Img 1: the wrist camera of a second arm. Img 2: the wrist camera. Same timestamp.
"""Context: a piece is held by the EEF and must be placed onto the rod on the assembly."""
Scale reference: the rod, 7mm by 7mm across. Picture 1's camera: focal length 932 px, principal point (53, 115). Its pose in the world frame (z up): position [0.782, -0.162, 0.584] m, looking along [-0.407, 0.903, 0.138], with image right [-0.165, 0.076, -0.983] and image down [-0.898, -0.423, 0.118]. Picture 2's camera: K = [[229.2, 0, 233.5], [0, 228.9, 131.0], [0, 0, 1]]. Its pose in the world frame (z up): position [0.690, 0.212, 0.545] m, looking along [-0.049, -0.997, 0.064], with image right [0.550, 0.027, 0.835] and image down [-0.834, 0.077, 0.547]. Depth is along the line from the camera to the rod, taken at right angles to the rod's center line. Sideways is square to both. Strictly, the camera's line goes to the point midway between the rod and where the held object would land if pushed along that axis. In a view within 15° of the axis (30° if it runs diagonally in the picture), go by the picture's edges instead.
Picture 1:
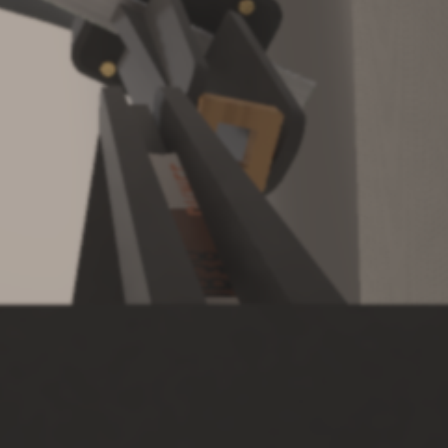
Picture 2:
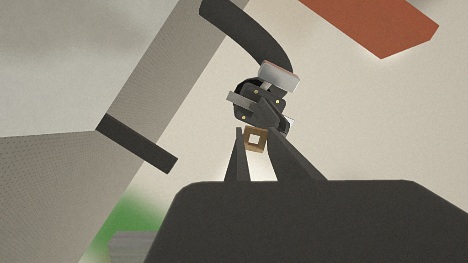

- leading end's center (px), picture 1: (233, 145)
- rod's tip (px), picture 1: (130, 119)
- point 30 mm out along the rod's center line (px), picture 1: (120, 86)
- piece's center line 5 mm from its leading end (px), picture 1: (228, 140)
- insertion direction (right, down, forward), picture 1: [0.00, 0.26, -0.96]
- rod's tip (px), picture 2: (281, 136)
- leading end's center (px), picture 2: (253, 138)
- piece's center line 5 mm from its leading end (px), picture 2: (254, 140)
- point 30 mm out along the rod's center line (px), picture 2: (290, 148)
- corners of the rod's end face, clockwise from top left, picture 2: (279, 131), (286, 134), (283, 141), (276, 138)
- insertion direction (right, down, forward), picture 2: [-0.03, -0.26, 0.96]
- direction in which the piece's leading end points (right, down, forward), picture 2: [-0.02, -0.31, 0.95]
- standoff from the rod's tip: 9.9 mm
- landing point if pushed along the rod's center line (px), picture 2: (252, 134)
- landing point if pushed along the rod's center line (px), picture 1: (241, 159)

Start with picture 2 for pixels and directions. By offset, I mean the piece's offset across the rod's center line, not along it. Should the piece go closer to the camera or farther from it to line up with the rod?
Farther

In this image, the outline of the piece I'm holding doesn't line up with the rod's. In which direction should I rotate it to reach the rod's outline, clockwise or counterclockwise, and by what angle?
Clockwise, 12°.

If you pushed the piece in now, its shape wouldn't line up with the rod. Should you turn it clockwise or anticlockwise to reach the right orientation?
Turn it clockwise.

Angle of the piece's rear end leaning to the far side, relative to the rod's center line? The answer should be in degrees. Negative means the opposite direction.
2

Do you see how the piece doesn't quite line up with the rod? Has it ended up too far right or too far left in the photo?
It's ended up too far left.

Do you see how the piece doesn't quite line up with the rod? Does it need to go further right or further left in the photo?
It needs to go further right.

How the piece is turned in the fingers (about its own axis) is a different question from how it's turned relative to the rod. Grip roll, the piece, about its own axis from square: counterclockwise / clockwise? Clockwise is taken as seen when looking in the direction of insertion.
clockwise

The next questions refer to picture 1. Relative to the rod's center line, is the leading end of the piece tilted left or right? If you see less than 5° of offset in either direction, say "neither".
neither
